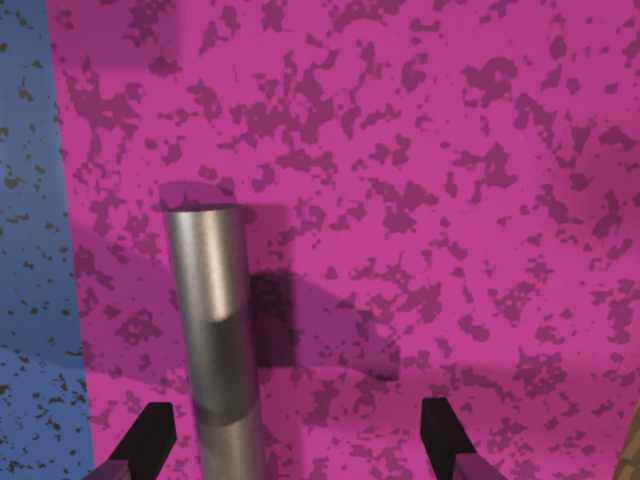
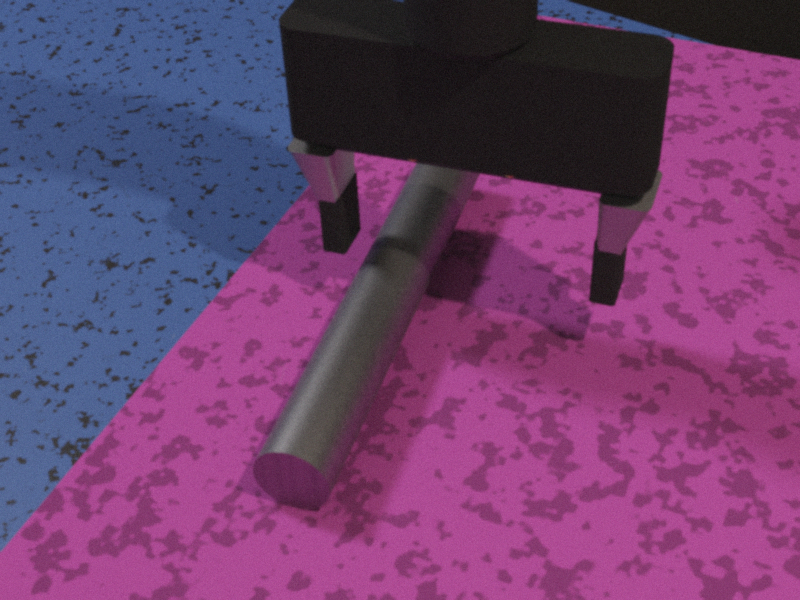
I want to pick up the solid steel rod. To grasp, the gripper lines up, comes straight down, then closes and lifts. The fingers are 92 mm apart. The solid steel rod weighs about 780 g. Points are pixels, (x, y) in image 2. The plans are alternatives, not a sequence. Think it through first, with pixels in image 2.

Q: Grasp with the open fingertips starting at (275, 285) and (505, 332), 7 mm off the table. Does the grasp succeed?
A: Way in: clear.
The fingers overlap it by 19 mm from their tips.
Width at the pads: 26 mm
Once gripped, the pads press on it head-on.
Weight: about 780 g
Center of mass: (383, 296), 0 mm horizontally from the middle of where it's gripped
The pads can hold that.
Answer: Yes

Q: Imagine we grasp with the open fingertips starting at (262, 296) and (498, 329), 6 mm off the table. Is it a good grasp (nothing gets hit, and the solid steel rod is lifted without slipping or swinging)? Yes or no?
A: Way in: clear.
The fingers overlap it by 20 mm from their tips.
Width at the pads: 26 mm
Once gripped, the pads press on it head-on.
Weight: about 780 g
Center of mass: (383, 296), 2 mm horizontally from the middle of where it's gripped
The pads can hold that.
Answer: Yes

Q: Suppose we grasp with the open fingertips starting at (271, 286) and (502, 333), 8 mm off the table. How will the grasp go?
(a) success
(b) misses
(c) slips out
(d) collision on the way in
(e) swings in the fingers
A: Way in: clear.
The fingers overlap it by 18 mm from their tips.
Width at the pads: 26 mm
Once gripped, the pads press on it head-on.
Weight: about 780 g
Center of mass: (383, 296), 1 mm horizontally from the middle of where it's gripped
The pads can hold that.
Answer: a

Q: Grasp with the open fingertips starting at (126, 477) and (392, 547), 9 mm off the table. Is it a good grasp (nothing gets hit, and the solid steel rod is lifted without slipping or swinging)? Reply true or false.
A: Way in: clear.
Between the pads: nothing. They close 4 mm to the side of it.
Answer: false

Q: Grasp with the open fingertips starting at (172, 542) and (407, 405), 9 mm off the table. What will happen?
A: Way in: clear.
The fingers overlap it by 17 mm from their tips.
They meet a corner or a slope.
That's too steep for friction to hold.
Answer: It slips out as the fingers close.

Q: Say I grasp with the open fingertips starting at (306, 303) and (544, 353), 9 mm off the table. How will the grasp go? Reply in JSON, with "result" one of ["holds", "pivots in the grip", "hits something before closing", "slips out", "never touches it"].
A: Way in: clear.
The fingers overlap it by 17 mm from their tips.
Width at the pads: 26 mm
Once gripped, the pads press on it head-on.
Weight: about 780 g
Center of mass: (383, 296), 8 mm horizontally from the middle of where it's gripped
The pads can hold that.
Answer: {"result": "holds"}
